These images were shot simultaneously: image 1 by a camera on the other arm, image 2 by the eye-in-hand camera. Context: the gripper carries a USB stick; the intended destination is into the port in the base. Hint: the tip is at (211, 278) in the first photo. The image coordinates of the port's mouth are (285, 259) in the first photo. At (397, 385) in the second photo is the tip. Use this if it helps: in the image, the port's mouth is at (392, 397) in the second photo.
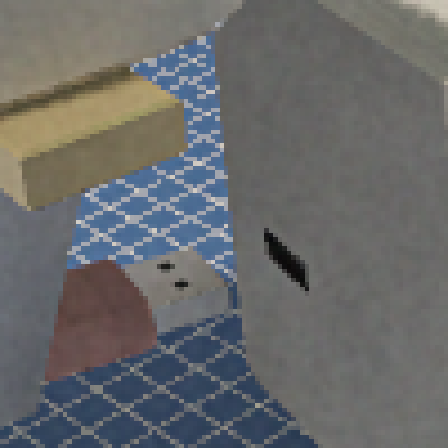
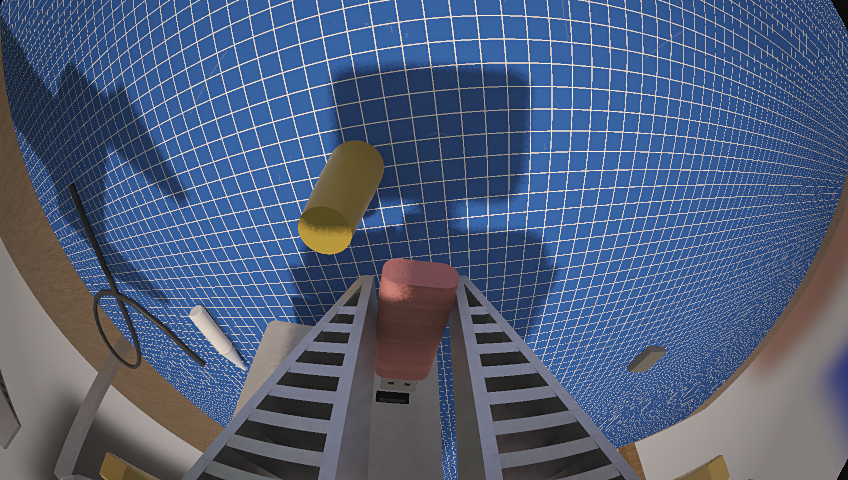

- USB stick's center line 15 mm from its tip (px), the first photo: (112, 308)
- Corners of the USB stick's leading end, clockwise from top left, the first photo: (192, 245), (229, 284), (232, 311), (195, 272)
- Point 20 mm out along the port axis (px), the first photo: (157, 304)
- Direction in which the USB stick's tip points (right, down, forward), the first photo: [0.85, -0.21, 0.47]
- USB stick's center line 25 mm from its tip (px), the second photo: (406, 346)
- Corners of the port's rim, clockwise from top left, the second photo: (376, 390), (409, 393), (409, 404), (375, 401)
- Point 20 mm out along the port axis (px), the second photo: (396, 371)
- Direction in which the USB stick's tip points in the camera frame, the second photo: [-0.14, 0.80, 0.59]
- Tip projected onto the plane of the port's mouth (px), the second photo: (395, 398)
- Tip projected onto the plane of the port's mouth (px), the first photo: (281, 253)
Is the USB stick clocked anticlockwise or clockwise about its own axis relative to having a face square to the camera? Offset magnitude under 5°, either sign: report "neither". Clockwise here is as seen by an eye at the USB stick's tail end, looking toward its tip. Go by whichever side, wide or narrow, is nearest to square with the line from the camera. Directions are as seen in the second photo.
Anticlockwise
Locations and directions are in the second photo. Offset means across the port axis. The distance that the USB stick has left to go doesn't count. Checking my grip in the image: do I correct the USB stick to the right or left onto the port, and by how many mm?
Left, 1 mm
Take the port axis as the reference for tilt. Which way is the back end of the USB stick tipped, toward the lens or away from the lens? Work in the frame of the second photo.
Toward the lens
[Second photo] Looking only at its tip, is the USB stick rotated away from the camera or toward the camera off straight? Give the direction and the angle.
Away from the camera, 2°
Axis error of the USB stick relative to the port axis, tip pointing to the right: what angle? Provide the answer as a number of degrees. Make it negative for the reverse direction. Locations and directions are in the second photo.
-1
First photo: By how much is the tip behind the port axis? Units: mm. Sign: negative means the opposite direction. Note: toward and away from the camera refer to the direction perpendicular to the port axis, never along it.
+1
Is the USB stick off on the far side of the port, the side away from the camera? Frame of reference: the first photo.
Yes
